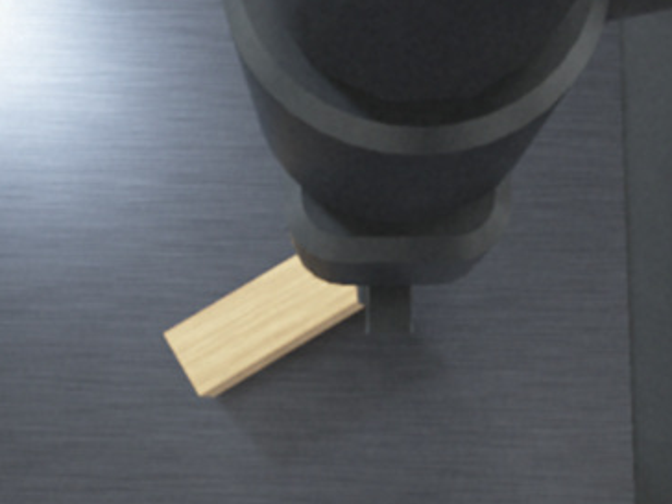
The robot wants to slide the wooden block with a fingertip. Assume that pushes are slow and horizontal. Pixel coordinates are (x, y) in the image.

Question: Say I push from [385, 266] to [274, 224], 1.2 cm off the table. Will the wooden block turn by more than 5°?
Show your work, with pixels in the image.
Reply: In the image, it goes mostly left.
The center of mass is at [272, 317].
The push's line passes above the center of mass.
Pushing left, above the center of mass, turns it counterclockwise.
Answer: Yes.
